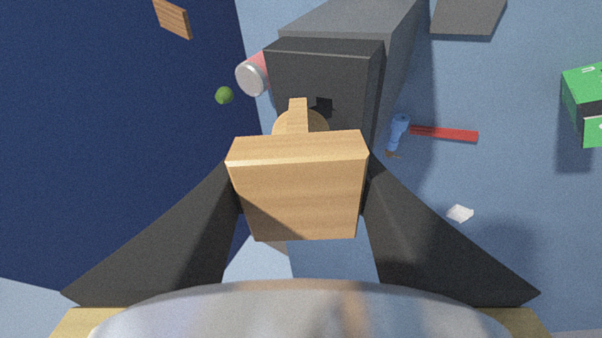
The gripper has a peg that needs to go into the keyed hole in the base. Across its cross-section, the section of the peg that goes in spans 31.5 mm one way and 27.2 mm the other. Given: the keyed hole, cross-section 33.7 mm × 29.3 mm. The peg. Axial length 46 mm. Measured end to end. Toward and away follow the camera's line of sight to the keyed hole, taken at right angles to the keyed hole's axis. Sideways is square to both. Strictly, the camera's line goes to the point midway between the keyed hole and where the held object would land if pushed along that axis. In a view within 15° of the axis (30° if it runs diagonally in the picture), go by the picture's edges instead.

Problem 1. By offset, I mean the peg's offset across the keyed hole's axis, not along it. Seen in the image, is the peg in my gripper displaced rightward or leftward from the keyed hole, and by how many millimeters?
Leftward, 8.3 mm
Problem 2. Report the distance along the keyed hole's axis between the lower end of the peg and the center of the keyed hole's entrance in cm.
2.17 cm
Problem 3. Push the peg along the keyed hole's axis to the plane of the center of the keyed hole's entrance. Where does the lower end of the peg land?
(320, 110)
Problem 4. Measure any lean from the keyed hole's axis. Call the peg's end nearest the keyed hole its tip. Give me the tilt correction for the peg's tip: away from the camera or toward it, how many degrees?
Toward the camera, 24°
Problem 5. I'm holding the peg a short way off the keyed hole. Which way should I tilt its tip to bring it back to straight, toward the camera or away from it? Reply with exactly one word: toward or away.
toward
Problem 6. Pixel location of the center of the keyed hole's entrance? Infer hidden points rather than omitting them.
(325, 128)
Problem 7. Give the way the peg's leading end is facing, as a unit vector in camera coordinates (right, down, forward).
[0.00, -0.64, 0.77]
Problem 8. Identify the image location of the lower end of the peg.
(301, 133)
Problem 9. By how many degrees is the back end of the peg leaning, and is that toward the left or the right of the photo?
20°, toward the right.
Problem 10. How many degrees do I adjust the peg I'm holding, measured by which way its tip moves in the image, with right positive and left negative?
20°
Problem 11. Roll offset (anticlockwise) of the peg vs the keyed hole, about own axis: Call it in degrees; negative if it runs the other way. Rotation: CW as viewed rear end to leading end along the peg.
-1
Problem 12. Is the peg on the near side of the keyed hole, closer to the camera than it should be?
Yes
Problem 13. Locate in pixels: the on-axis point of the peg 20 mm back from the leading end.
(301, 158)
